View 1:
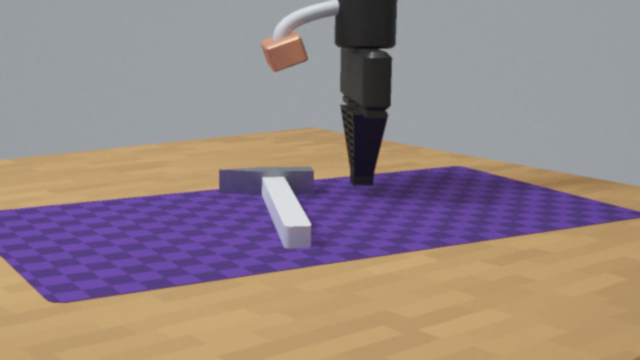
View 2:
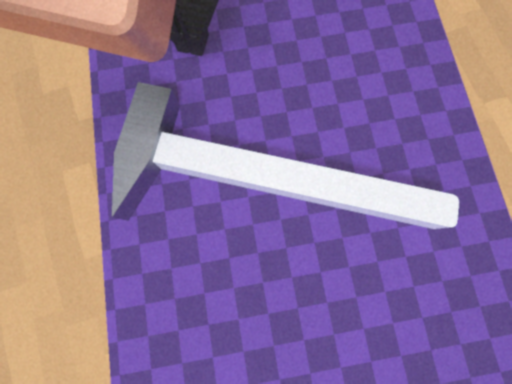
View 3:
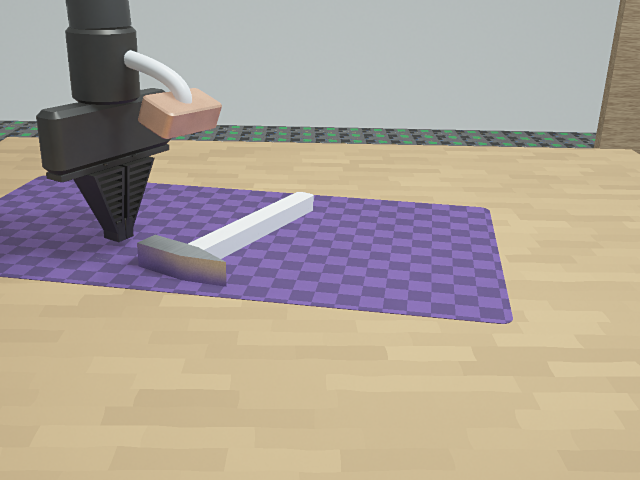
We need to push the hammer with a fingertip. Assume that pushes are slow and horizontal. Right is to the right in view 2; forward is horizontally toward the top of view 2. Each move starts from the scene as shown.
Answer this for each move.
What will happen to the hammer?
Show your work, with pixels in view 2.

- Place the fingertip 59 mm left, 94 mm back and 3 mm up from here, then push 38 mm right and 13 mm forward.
Center of mass: (164, 146)
Path: (97, 165) to (156, 146)
Looking along the push, its line passes 1 mm left of the center of mass.
That leaves almost no lever to turn it.
Answer: It slides along with almost no turn.

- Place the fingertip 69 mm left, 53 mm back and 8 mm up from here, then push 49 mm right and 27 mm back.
Center of mass: (164, 146)
Path: (83, 104) to (154, 143)
Looking along the push, its line passes 2 mm right of the center of mass.
That leaves almost no lever to turn it.
Answer: It slides along with almost no turn.

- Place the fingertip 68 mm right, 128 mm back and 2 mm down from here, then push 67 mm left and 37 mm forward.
Center of mass: (164, 146)
Path: (289, 216) to (190, 162)
The line of the push goes through the center of mass.
The fingertip meets that side 74° from head-on, so it slides along it, and the force ends up right of the center of mass.
That turns it counterclockwise.
Answer: It slides, and turns counterclockwise by about 25° (seen from above).

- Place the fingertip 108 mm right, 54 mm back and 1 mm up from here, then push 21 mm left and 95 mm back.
Center of mass: (164, 146)
Path: (345, 109) to (320, 249)
Looking along the push, its line passes 114 mm left of the center of mass.
Pushing on the left turns it clockwise.
Answer: It slides, and turns clockwise by about 30° (seen from above).

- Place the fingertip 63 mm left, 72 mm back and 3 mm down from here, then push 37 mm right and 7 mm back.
Center of mass: (164, 146)
Path: (98, 136) to (150, 146)
Looking along the push, its line passes 1 mm right of the center of mass.
That leaves almost no lever to turn it.
Answer: It slides along with almost no turn.

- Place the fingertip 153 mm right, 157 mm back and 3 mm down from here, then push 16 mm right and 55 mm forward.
Center of mass: (164, 146)
Path: (424, 263) to (438, 179)
Looking along the push, its line passes 183 mm right of the center of mass.
Pushing on the right turns it counterclockwise.
Answer: It slides, and turns counterclockwise by about 15° (seen from above).

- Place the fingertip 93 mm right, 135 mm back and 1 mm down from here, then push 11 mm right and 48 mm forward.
Center of mass: (164, 146)
Path: (329, 228) to (341, 157)
Looking along the push, its line passes 118 mm right of the center of mass.
Pushing on the right turns it counterclockwise.
Answer: It slides, and turns counterclockwise by about 20° (seen from above).

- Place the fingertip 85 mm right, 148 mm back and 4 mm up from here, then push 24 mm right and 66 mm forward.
Center of mass: (164, 146)
Path: (319, 249) to (351, 147)
Looking along the push, its line passes 118 mm right of the center of mass.
Pushing on the right turns it counterclockwise.
Answer: It slides, and turns counterclockwise by about 20° (seen from above).
